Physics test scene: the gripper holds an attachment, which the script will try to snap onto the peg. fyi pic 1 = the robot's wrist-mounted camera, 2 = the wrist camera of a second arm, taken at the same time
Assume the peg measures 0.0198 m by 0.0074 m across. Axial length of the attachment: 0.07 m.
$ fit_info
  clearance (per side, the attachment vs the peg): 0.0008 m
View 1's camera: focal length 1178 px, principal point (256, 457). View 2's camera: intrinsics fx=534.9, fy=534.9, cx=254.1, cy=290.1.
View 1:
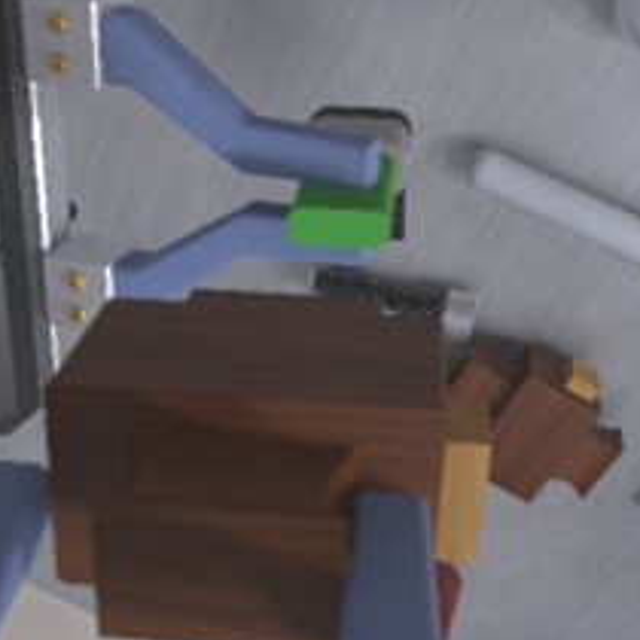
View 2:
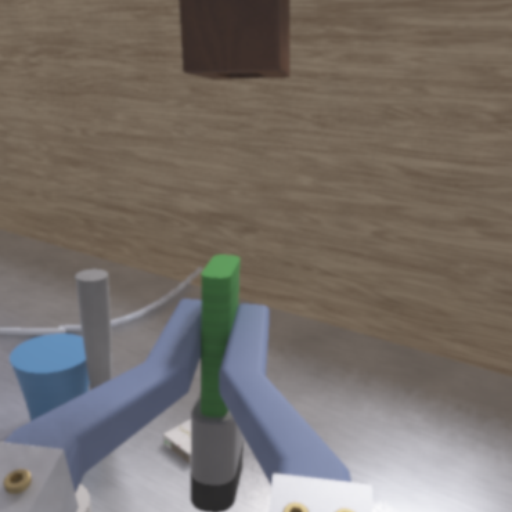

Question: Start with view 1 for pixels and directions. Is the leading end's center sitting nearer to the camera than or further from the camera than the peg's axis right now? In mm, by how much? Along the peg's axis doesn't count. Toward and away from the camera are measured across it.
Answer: further, 5.6 mm
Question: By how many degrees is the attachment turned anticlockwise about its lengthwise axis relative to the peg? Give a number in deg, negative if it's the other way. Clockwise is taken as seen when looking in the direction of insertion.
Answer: 0
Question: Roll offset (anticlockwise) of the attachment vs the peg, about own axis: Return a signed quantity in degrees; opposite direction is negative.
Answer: 0
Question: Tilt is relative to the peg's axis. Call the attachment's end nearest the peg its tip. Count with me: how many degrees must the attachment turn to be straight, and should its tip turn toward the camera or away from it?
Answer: 3 degrees, toward the camera.
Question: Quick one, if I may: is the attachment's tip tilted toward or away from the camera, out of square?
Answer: Away
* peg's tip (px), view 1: (338, 228)
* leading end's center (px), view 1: (284, 348)
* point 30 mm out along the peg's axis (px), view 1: (325, 287)
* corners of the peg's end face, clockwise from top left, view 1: (287, 207), (391, 212), (388, 249), (286, 243)
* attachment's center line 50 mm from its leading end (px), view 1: (242, 496)
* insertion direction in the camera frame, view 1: [0.14, -0.50, 0.85]
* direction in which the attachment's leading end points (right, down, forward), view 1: [0.13, -0.45, 0.88]
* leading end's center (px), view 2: (242, 75)
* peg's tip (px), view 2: (221, 265)
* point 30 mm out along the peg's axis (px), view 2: (223, 144)
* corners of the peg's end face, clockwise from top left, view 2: (215, 254), (241, 256), (229, 278), (198, 276)
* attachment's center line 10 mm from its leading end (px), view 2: (240, 24)
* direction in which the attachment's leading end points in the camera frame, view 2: [0.02, 0.94, 0.33]
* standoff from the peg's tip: 45.3 mm
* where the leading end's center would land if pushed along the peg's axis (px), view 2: (236, 272)
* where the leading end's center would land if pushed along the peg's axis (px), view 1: (311, 249)
